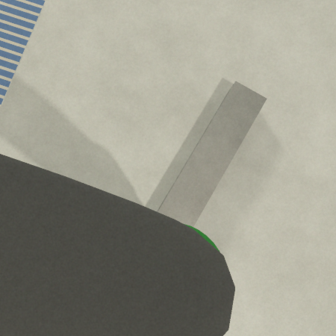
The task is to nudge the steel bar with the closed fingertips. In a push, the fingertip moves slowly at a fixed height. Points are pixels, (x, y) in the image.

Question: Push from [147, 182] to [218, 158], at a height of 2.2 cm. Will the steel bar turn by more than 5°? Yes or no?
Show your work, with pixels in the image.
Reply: In the image, it goes mostly right.
The center of mass is at [204, 167].
The push's line passes through the center of mass.
Pushing right, through the center of mass, slides it with almost no turn.
Answer: No
